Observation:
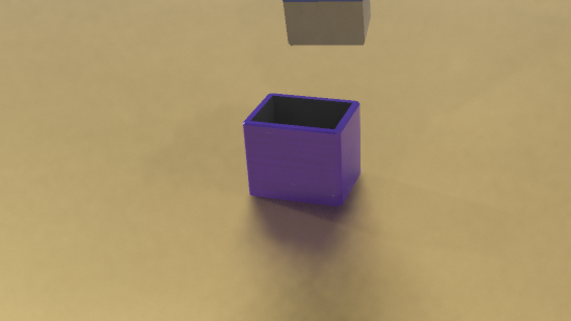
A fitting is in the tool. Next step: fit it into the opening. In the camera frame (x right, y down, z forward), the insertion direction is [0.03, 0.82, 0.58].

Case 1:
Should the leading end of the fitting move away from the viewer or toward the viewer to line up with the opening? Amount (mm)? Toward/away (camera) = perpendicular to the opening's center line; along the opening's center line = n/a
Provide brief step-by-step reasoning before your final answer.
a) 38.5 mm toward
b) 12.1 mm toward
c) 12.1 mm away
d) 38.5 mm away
Lower end at (330, 32), opening at (302, 111)
Gap along the axis ≈ 17.2 mm
Pushed straight in, it lands at (332, 92)
Its miss has a component of 17.6 px away from the viewer
Scale that way ≈ 1.45 px/mm
Offset = 17.6 / 1.45 = 12.1 mm
=> b
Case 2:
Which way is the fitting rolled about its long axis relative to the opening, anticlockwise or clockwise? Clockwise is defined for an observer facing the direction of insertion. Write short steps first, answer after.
Across its lower end, its midline runs from (295, 32) to (366, 32)
Matched to the opening, that would run from (296, 30) to (365, 35)
So it's rolled about 8° anticlockwise
=> Anticlockwise
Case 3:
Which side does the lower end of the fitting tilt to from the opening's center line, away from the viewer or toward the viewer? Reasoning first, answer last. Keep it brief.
If it were straight, the fitting would be seen about 71° from end-on
It's seen about 62° from end-on
Its upper end leans 71 - 62 = 9° toward the viewer, so its lower end points away from the viewer
=> Away
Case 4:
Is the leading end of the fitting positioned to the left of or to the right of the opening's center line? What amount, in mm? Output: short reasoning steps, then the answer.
Lower end at (330, 32), opening at (302, 111)
Gap along the axis ≈ 17.2 mm
Pushed straight in, it lands at (332, 92)
Its miss has a component of 30.8 px to the right
Scale that way ≈ 3.61 px/mm
Offset = 30.8 / 3.61 = 8.5 mm
=> 8.5 mm right
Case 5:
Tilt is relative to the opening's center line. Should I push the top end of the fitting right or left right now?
Right
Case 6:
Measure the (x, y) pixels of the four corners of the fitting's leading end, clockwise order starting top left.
(299, 20), (369, 20), (363, 45), (290, 45)
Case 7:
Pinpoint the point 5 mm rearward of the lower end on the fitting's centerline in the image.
(328, 15)
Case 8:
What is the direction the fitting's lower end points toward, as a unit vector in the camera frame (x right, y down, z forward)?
[0.08, 0.71, 0.70]
